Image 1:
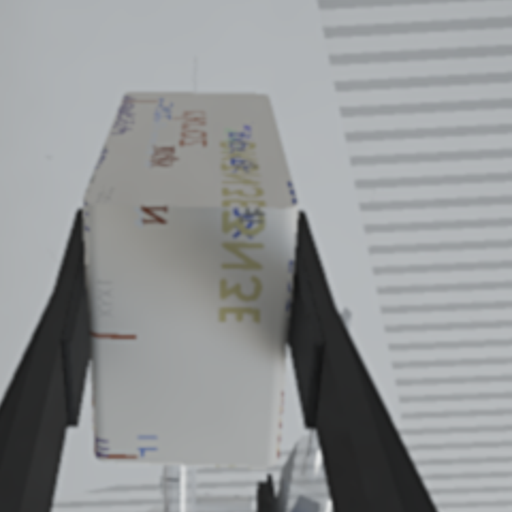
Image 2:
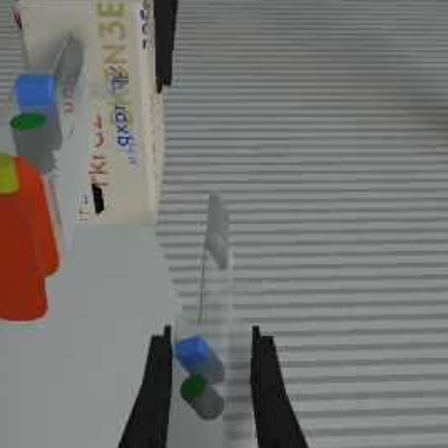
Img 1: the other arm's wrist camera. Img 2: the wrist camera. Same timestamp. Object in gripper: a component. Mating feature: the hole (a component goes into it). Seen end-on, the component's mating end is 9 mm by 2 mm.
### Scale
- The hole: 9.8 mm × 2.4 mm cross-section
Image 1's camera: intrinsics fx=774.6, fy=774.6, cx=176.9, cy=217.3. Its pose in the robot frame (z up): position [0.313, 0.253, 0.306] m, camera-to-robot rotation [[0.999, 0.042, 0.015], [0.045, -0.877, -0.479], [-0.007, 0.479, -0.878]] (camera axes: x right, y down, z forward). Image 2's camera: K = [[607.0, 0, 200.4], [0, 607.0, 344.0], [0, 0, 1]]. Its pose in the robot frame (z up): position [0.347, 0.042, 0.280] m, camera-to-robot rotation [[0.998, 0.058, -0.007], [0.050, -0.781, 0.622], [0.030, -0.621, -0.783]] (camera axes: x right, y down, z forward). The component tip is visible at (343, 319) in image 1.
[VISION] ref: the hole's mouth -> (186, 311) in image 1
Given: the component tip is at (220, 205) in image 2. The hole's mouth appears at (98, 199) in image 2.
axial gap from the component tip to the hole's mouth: 1.3 mm
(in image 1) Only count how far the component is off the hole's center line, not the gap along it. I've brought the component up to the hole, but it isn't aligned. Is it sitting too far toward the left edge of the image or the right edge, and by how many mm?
The right edge, 30.5 mm
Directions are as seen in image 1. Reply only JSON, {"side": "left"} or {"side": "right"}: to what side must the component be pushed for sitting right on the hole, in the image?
{"side": "left"}
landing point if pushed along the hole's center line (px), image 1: (343, 313)
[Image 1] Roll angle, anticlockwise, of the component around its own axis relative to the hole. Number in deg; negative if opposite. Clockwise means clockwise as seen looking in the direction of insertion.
26
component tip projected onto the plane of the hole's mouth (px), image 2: (220, 202)
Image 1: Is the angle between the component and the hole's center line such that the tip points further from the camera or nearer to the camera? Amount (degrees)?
5° nearer
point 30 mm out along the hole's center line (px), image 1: (184, 434)
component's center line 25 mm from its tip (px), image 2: (217, 277)
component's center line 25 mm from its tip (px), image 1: (325, 414)
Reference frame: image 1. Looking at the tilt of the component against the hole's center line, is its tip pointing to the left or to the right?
right
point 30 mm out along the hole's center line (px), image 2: (81, 277)
